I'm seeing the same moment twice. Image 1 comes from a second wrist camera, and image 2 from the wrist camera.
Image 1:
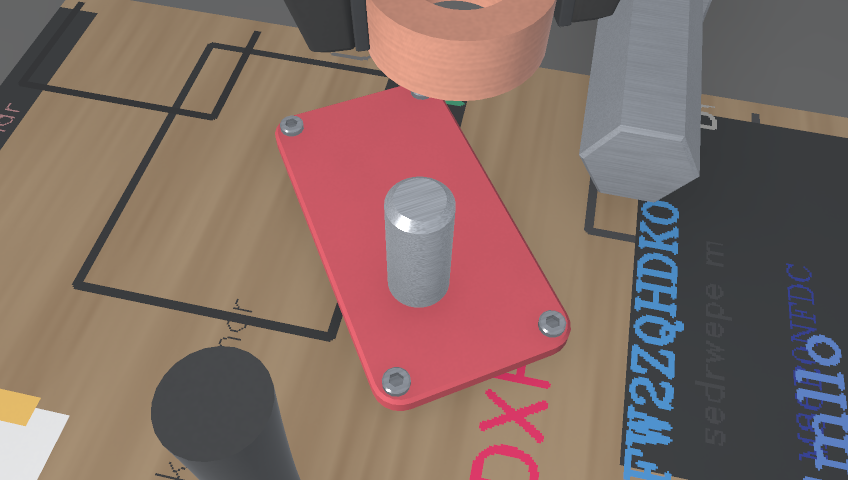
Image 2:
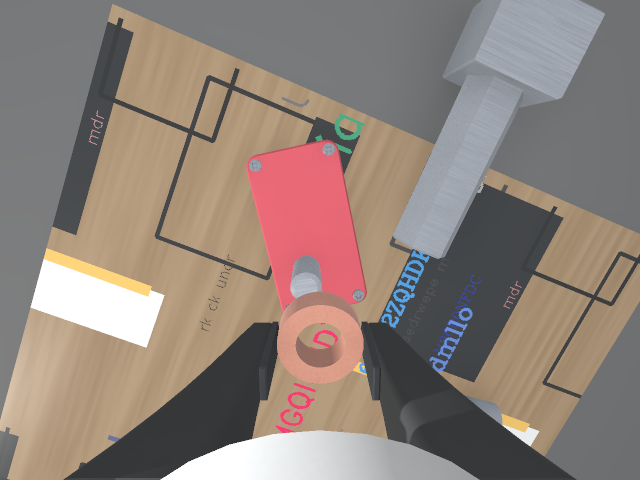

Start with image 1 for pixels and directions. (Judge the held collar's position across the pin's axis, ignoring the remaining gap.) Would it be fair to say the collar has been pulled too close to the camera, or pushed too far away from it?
pushed
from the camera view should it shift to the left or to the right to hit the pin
to the left
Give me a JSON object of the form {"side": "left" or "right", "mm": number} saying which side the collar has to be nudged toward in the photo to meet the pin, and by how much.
{"side": "left", "mm": 5}
